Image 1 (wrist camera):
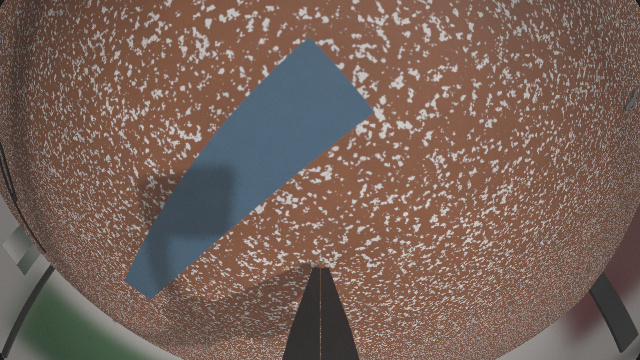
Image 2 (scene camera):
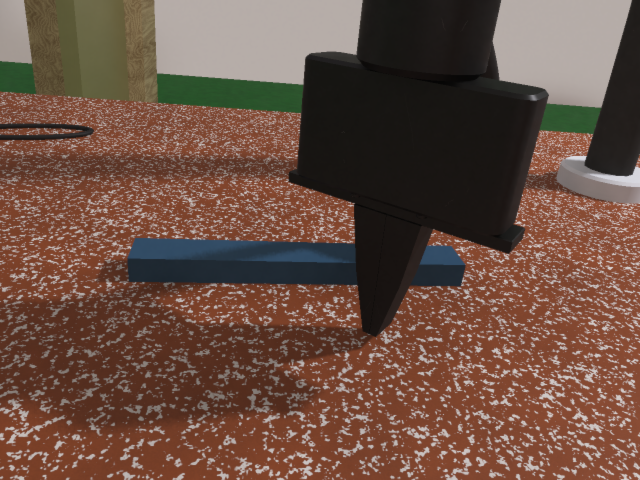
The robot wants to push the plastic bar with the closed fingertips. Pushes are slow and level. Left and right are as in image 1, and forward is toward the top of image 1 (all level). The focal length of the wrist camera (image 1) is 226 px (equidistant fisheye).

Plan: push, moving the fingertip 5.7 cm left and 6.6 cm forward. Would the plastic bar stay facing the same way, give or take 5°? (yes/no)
no

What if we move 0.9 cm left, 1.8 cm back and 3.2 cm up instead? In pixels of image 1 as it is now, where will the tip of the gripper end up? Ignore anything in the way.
(302, 341)

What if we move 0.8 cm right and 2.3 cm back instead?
(334, 296)
